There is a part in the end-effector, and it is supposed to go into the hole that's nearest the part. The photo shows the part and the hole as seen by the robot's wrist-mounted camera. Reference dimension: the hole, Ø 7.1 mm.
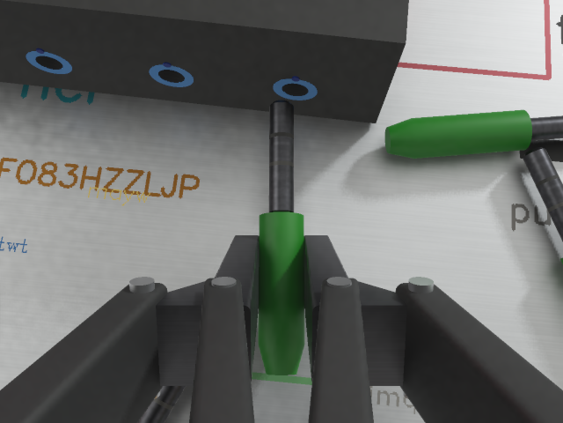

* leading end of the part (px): (281, 103)
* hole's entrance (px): (295, 89)
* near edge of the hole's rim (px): (296, 83)
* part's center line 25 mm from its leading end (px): (281, 196)
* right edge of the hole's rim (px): (308, 91)
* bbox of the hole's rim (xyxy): [281, 83, 308, 96]
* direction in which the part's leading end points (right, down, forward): [0.00, -0.98, 0.19]
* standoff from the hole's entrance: 5.1 mm
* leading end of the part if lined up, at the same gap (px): (292, 107)
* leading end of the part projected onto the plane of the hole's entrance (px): (283, 85)

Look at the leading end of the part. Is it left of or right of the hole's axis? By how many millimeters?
3.1 mm left

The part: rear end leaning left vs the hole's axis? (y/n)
no

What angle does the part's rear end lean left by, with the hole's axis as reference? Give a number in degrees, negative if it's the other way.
-7

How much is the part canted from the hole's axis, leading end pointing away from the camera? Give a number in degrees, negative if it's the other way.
-4

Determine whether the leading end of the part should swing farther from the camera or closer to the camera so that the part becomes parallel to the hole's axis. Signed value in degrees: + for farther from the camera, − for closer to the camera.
4

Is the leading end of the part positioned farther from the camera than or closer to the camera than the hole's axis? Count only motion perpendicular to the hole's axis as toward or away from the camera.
closer

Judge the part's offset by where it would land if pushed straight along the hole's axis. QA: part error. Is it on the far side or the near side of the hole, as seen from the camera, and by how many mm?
Near side, 1.5 mm
